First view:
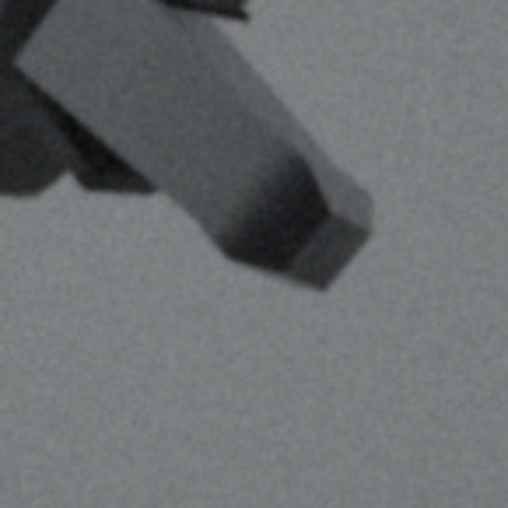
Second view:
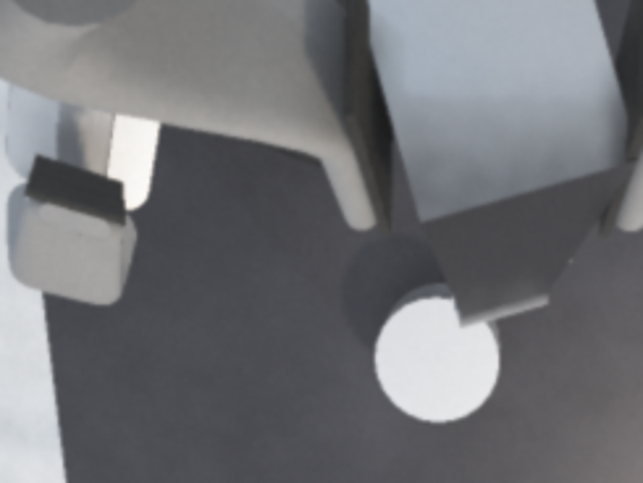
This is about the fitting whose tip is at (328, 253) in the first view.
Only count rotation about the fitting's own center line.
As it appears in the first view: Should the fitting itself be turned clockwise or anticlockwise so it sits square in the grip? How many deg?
17 degrees anticlockwise
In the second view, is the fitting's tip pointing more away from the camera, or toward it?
Away
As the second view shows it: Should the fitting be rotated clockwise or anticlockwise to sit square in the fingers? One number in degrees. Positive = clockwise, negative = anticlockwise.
17
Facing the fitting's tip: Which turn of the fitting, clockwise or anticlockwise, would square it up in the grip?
Anticlockwise
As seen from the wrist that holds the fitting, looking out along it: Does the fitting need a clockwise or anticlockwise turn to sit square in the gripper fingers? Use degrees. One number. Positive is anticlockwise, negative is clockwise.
-17
